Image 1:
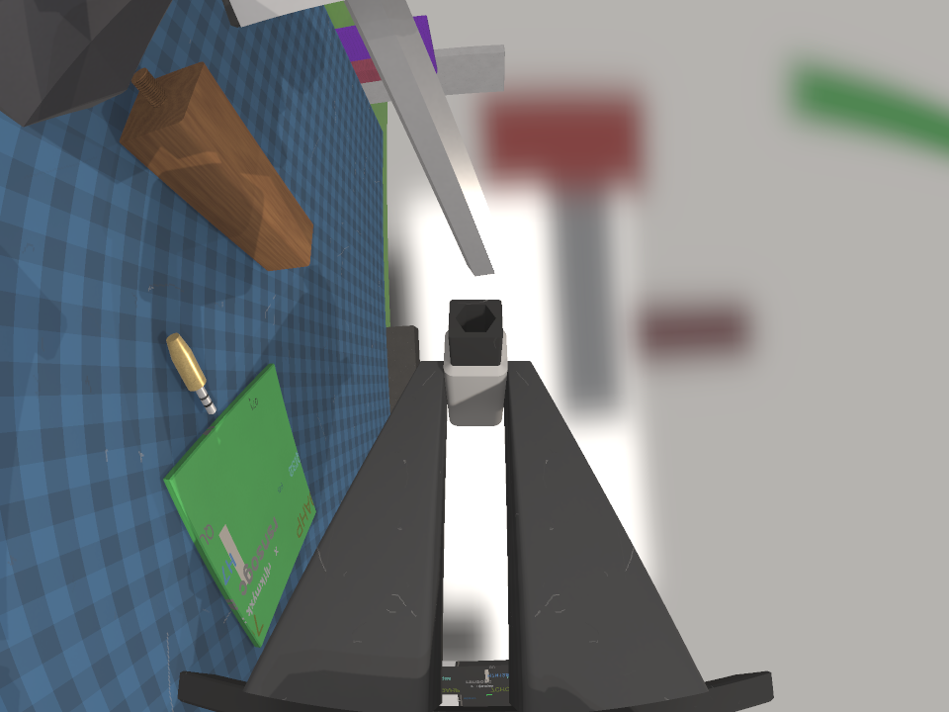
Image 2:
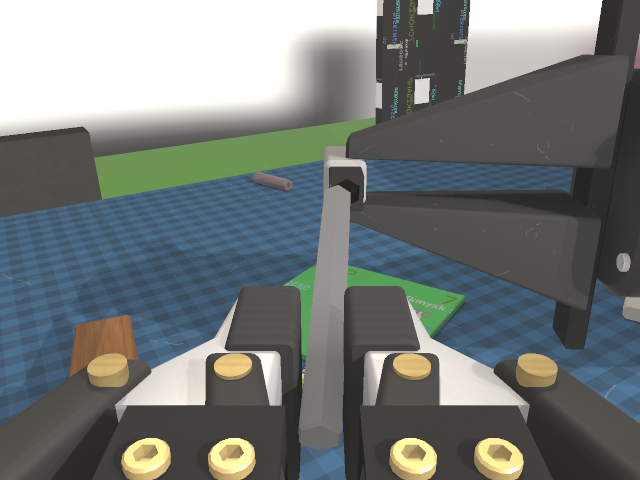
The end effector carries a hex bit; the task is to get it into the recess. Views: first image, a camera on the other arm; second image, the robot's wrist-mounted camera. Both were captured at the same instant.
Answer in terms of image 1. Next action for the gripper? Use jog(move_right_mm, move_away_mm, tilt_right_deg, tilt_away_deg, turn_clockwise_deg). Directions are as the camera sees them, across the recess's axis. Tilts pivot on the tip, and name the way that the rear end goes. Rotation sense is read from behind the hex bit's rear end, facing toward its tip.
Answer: jog(-2.0, -2.9, 18, -3, -6)
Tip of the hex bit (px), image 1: (487, 263)
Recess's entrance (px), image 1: (475, 318)
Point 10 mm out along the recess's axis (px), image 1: (475, 282)
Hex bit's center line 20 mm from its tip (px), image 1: (448, 169)
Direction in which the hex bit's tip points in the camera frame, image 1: [0.30, 0.56, 0.77]
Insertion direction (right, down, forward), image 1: [0.00, 0.54, 0.84]
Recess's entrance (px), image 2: (346, 192)
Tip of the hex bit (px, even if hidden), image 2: (336, 196)
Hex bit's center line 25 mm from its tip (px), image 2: (332, 261)
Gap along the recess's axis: 11.8 mm
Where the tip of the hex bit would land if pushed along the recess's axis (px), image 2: (335, 185)
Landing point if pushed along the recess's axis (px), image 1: (486, 306)
